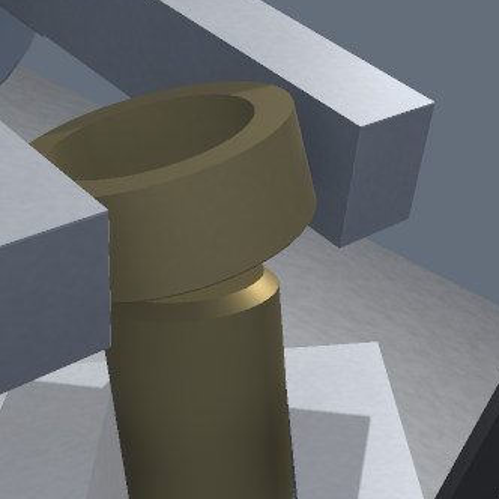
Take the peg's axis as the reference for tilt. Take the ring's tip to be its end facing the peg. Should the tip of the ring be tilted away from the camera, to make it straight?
No
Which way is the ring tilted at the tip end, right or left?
Right
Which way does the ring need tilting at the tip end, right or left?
Left
